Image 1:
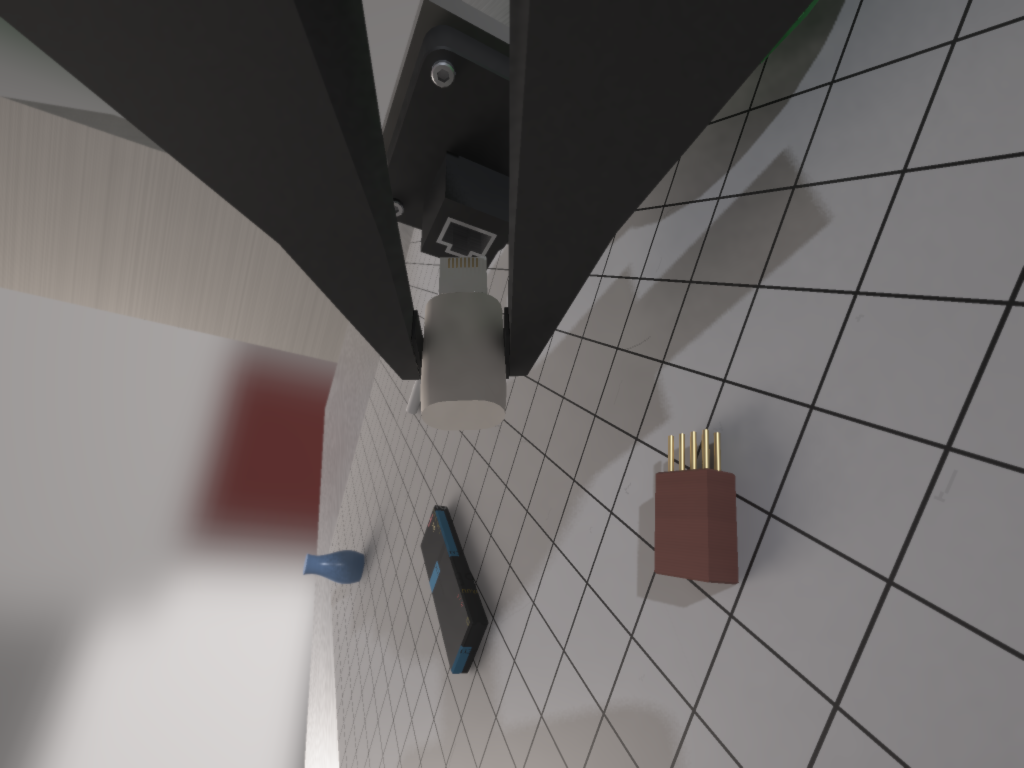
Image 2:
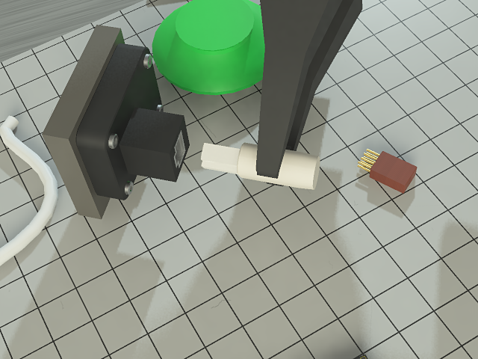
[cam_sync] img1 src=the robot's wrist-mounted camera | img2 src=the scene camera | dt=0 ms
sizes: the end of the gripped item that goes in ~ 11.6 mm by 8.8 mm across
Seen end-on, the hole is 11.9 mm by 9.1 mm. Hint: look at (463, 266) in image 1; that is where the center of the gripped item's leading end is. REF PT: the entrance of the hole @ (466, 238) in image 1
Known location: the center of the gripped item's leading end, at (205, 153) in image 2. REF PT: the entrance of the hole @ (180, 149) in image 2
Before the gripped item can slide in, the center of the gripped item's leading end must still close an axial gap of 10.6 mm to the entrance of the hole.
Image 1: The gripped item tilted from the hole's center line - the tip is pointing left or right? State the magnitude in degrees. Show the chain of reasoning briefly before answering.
Tip at (463, 266)
30 mm back along its center line: (463, 359)
If it were straight, that would be at (464, 360)
The difference has a component of 0.5 px left
At about 4.48 px/mm, that's 0.5 / 4.48 = 0.1 mm
Its tail end leans asin(0.1 / 30) = 0° that way
Final answer: 0°

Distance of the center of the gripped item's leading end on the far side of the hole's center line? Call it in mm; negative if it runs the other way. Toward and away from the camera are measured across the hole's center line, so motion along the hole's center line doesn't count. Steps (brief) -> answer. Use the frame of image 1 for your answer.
Image 1: tip at (463, 266), hole at (466, 238)
Image 2: tip at (205, 153), hole at (180, 149)
Let g be the gap along the axis, d the offset away from image 1's camera, and s the offset to the right in image 1
s ≈ -0.7 mm
In image 1 it looks 6.9 mm out along the axis: 0.64 g + 0.77 d = 6.9
In image 2 it looks 10.0 mm out along the axis: 0.96 g - 0.05 d + 0.27 s = 10.0
Solving: g = 10.6 mm, d = 0.1 mm
Final answer: +0.1

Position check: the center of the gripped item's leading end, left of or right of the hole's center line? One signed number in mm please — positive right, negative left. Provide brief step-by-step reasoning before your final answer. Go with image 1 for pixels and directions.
Tip at (463, 266), hole at (466, 238)
Gap along the axis ≈ 10.6 mm
Pushed straight in, it lands at (463, 238)
Its miss has a component of 2.7 px left
Scale that way ≈ 3.73 px/mm
Offset = 2.7 / 3.73 = 0.7 mm
Final answer: -0.7

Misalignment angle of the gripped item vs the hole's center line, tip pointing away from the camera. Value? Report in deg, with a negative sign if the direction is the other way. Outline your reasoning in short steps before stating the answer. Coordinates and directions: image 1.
If it were straight, the gripped item would be seen about 43° from end-on
It's seen about 43° from end-on
Its tail end leans 43 - 43 = 0°
Final answer: 0

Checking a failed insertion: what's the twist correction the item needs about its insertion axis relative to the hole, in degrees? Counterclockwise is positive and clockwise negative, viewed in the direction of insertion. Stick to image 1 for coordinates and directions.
-26°

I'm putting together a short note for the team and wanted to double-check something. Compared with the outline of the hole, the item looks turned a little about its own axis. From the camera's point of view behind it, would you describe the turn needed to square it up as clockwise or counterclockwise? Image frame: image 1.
Clockwise

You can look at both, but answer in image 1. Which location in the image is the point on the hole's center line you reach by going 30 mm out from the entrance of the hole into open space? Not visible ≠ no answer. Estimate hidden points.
(467, 323)

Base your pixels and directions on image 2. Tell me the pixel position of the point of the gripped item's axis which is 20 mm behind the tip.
(254, 162)

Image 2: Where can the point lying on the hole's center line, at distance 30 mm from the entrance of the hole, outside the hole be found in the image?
(253, 162)

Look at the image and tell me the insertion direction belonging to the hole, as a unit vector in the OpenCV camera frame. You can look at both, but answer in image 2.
[-0.97, -0.18, 0.19]

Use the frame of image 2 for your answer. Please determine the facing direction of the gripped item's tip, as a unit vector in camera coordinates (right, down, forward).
[-0.96, -0.17, 0.20]

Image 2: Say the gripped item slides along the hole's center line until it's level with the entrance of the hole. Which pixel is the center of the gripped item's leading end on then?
(179, 149)
